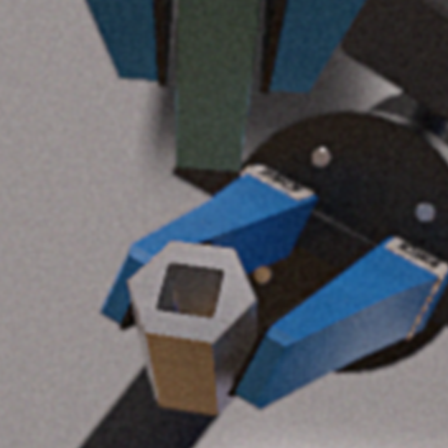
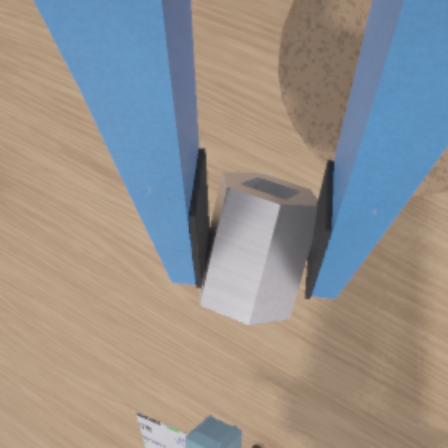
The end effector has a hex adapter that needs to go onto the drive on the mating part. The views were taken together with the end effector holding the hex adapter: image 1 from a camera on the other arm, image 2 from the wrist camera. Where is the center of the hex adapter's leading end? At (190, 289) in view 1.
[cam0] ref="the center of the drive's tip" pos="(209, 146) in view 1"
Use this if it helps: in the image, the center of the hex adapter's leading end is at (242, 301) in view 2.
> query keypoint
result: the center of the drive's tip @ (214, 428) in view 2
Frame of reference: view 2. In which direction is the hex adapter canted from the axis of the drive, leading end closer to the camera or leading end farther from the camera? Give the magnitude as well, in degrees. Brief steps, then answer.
If it were straight, the hex adapter would be seen about 59° from end-on
It's seen about 66° from end-on
Its back end leans 66 - 59 = 7° farther from the camera, so its leading end points closer to the camera
Answer: 7° closer

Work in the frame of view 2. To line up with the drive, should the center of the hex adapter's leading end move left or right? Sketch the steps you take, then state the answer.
Leading end at (242, 301), drive at (214, 428)
Gap along the axis ≈ 26.7 mm
Pushed straight on, it lands at (237, 399)
Its miss has a component of 22.6 px right
Scale that way ≈ 4.4 px/mm
Offset = 22.6 / 4.4 = 5.1 mm
Answer: Left

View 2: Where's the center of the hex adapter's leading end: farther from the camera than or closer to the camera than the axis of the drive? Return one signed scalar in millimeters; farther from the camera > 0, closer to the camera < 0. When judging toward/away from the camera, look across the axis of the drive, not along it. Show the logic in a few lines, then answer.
View 2: leading end at (242, 301), drive at (214, 428)
View 1: leading end at (190, 289), drive at (209, 146)
Let g be the gap along the axis, d the offset away from view 2's camera, and s the offset to the right in view 2
s ≈ 5.1 mm
In view 2 it looks 26.8 mm out along the axis: 0.74 g + 0.67 d - 0.02 s = 26.8
In view 1 it looks -1.3 mm across the axis (right is positive): -0.53 d + 0.85 s = -1.3
Solving: g = 26.7 mm, d = 10.6 mm
Answer: 10.6

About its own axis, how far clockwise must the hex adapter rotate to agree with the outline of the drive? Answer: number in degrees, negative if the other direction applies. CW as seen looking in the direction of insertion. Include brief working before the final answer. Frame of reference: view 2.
Across its leading end, its midline runs from (200, 284) to (286, 319)
Matched to the drive, that would run from (203, 282) to (283, 321)
So it's rolled about 8° counterclockwise
Answer: 8

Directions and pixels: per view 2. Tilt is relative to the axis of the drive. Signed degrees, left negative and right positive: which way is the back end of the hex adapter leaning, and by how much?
+11°
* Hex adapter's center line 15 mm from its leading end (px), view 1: (196, 337)
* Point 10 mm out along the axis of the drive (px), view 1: (206, 179)
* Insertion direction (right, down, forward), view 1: [0.00, -0.55, -0.83]
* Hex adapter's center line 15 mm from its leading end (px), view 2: (259, 235)
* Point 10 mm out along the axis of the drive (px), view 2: (214, 393)
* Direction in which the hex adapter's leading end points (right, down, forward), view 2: [-0.21, 0.89, 0.41]
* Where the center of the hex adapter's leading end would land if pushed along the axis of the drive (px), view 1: (194, 216)

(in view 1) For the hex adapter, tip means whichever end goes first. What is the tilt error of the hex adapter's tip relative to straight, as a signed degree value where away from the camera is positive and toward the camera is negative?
+11°

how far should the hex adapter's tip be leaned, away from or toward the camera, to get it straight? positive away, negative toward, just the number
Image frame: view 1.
-11°

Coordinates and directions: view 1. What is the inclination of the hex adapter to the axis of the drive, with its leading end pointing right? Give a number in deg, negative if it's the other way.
-6

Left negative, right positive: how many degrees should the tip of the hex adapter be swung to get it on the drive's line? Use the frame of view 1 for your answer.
6°
